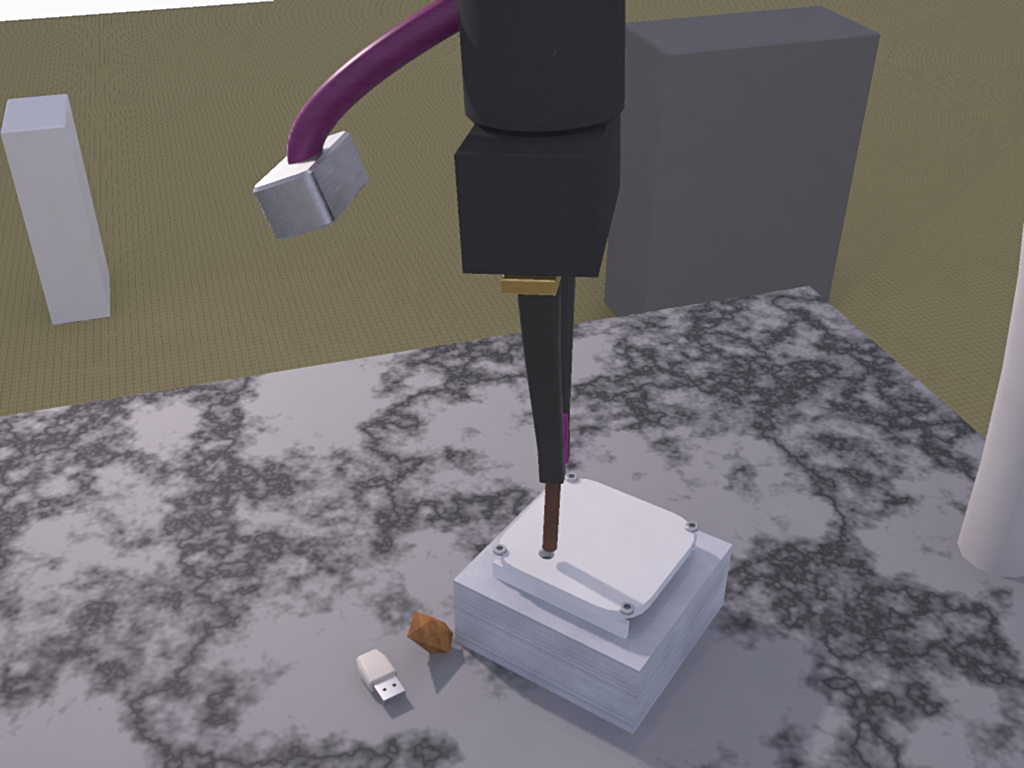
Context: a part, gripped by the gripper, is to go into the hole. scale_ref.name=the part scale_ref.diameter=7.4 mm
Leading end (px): (549, 547)
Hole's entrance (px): (547, 553)
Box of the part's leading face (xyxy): [542, 542, 557, 552]
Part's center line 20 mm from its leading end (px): (551, 514)
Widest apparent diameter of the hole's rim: 15 px
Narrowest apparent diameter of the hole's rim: 11 px
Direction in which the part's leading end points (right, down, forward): [-0.02, 0.86, 0.50]
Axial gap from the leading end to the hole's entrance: 7.1 mm
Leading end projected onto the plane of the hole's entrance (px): (549, 558)
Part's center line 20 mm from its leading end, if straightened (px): (550, 515)
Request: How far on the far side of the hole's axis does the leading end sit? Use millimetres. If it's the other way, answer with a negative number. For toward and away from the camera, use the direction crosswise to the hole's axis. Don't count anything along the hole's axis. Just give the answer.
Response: -3.4
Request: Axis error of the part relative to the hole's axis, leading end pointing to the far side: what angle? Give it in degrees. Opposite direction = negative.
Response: -4
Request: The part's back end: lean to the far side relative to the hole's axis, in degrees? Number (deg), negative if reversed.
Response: 4
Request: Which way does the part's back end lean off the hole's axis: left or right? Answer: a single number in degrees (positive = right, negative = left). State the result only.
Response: 1
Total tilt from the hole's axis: 4°
